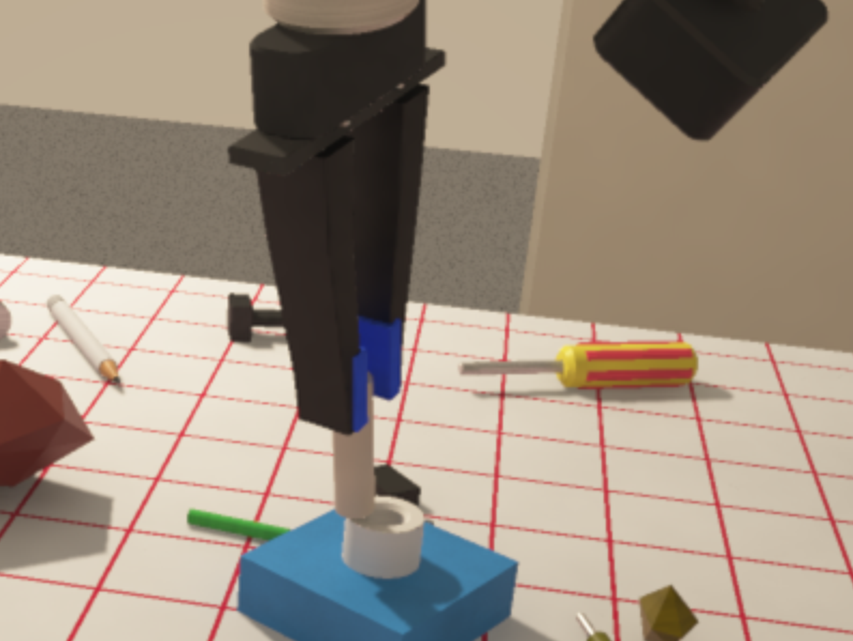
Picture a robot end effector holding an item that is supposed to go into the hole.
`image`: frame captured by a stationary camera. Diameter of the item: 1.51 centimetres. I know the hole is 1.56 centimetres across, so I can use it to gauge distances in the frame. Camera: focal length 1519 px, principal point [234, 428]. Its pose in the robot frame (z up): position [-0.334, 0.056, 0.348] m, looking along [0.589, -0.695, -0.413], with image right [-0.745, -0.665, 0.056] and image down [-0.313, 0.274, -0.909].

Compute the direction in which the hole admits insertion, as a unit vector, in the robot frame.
[0.00, 0.00, -1.00]

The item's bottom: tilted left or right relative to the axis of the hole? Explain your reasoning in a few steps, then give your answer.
Bottom at [354, 506]
30 mm back along its center line: [353, 440]
If it were straight, that would be at [361, 434]
The difference has a component of 7.9 px left
At about 2.74 px/mm, that's 7.9 / 2.74 = 2.9 mm
Its tail end leans asin(2.9 / 30) = 6° that way, so its bottom points right
Answer: right

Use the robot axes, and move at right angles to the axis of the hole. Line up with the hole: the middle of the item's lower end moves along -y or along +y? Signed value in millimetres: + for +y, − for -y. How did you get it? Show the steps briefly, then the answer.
Move right ≈ 11.8 mm, along [-0.83, -0.56, 0.00]
Move to the far side ≈ 6.3 mm, along [0.56, -0.83, 0.00]
y: 11.8 × -0.56 + 6.3 × -0.83 = -11.8 mm
Answer: -11.8

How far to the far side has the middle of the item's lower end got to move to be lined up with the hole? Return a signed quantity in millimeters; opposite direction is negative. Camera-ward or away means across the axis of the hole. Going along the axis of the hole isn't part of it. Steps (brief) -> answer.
Bottom at [354, 506], hole at [385, 513]
Gap along the axis ≈ 4.8 mm
Pushed straight in, it lands at [353, 517]
Its miss has a component of 7.6 px to the near side
Scale that way ≈ 1.21 px/mm
Offset = 7.6 / 1.21 = 6.3 mm
Answer: 6.3

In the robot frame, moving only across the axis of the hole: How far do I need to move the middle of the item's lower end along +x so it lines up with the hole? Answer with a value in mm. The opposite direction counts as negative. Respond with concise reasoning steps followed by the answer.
Move right ≈ 11.8 mm, along [-0.83, -0.56, 0.00]
Move to the far side ≈ 6.3 mm, along [0.56, -0.83, 0.00]
x: 11.8 × -0.83 + 6.3 × 0.56 = -6.3 mm
Answer: -6.3

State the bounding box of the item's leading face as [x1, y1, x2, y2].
[334, 494, 374, 518]

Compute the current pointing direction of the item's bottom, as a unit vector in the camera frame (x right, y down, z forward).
[0.06, 0.83, 0.56]

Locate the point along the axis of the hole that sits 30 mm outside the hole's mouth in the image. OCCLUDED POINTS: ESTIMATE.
[393, 442]

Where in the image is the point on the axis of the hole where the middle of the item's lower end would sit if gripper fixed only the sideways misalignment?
[386, 502]

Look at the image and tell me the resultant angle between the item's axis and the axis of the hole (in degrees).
12 degrees
